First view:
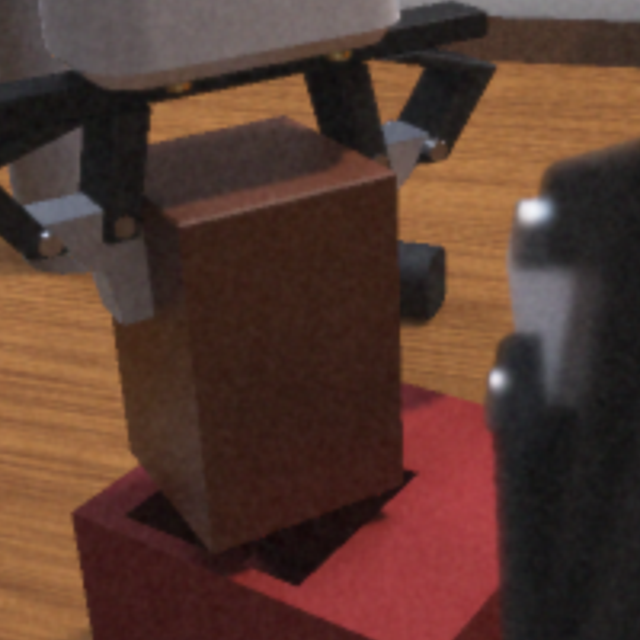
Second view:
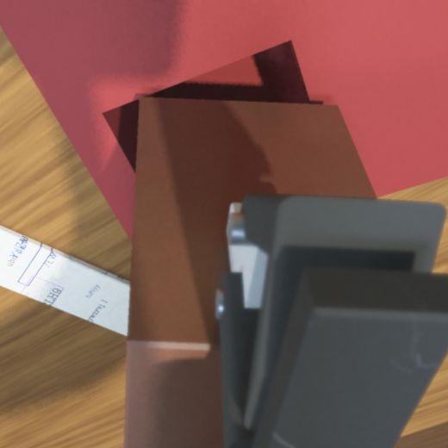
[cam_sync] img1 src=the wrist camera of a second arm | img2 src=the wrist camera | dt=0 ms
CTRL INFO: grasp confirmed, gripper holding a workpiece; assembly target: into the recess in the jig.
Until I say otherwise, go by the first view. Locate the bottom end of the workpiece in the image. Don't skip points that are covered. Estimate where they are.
x=262, y=469
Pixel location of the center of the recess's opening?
x=274, y=494
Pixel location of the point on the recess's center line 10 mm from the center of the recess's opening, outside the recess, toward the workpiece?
x=271, y=458
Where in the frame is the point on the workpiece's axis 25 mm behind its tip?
x=255, y=376
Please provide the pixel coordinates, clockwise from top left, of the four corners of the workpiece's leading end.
x=133, y=453, x=302, y=399, x=399, y=485, x=214, y=554
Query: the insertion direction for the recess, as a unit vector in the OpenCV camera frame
[0.05, 0.89, 0.45]
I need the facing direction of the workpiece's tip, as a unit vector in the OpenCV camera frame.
[0.05, 0.89, 0.45]
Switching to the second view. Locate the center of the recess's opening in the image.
x=225, y=155
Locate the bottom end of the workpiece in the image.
x=226, y=179
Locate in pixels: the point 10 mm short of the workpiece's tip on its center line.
x=229, y=202
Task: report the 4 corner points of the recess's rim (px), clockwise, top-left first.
x=101, y=113, x=291, y=39, x=338, y=194, x=174, y=244
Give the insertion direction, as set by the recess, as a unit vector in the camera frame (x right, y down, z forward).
[0.03, -0.66, 0.75]
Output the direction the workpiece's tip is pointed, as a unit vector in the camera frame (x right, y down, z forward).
[0.03, -0.66, 0.75]
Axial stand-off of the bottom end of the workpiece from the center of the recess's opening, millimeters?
7.9 mm
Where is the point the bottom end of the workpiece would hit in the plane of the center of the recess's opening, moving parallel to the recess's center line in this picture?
x=224, y=162
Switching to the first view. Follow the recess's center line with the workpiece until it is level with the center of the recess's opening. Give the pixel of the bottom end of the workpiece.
x=265, y=497
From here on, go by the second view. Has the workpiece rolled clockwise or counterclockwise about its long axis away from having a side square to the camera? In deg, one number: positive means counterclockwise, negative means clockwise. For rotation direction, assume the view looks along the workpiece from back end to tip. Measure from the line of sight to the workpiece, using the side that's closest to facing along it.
-13.1
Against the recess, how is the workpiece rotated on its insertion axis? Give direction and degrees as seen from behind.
Clockwise 26.0°
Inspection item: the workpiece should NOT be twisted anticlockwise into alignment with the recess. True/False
False
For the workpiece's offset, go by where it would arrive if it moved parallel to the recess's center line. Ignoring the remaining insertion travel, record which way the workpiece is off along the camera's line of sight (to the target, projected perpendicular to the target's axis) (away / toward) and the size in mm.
Away, 2.3 mm
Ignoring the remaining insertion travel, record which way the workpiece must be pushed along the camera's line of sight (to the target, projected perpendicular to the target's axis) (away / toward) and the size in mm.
Toward, 2.3 mm
